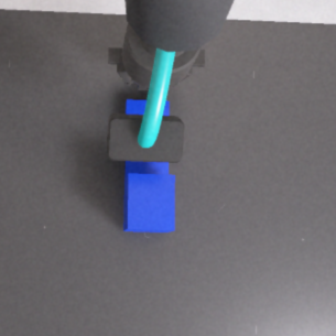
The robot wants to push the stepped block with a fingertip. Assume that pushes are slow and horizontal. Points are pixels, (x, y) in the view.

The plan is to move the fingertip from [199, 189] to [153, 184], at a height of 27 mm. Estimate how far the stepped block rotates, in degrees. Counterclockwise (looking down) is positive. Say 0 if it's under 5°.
0
